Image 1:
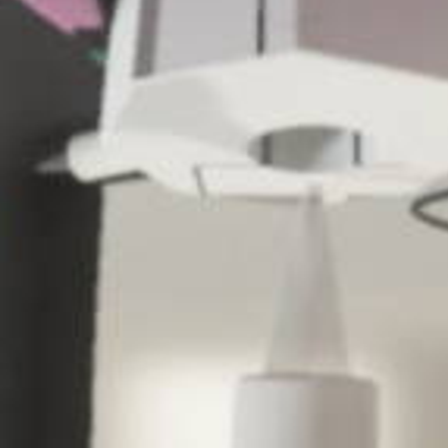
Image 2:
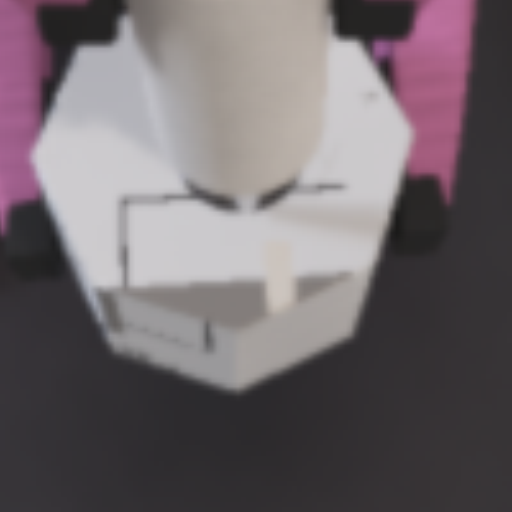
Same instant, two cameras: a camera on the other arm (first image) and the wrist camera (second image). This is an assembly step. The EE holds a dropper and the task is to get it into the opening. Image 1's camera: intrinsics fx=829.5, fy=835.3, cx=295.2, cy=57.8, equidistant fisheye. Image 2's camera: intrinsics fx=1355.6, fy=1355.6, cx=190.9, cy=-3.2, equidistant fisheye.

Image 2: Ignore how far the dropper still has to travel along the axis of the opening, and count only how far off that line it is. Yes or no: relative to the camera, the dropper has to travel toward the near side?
No

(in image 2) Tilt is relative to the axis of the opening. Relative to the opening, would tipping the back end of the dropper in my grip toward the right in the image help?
Yes

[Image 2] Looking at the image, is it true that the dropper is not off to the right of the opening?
No
